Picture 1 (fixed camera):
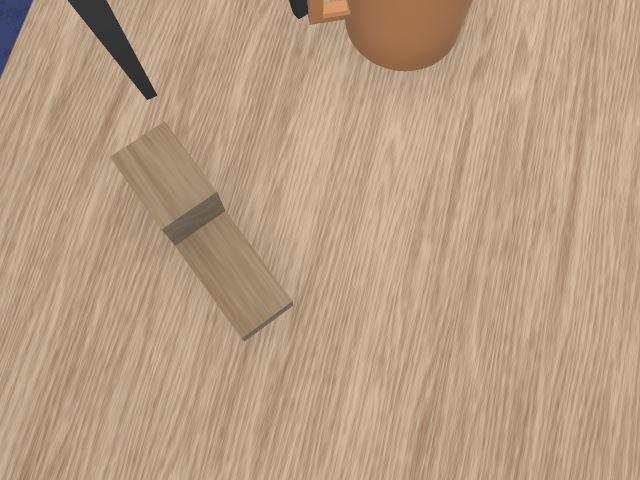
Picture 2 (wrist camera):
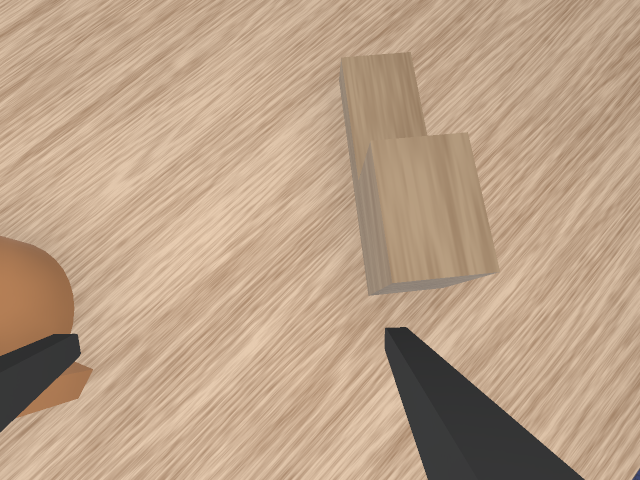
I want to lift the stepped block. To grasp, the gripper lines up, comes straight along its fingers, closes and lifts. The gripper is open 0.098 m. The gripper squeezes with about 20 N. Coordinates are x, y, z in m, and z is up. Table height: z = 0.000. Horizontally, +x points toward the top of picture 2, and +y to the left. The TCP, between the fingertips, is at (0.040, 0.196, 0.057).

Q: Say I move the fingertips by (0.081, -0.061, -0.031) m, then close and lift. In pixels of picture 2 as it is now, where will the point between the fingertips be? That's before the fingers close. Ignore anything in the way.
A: (390, 158)

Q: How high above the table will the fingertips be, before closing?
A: 0.026 m

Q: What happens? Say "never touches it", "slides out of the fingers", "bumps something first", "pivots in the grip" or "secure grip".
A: secure grip
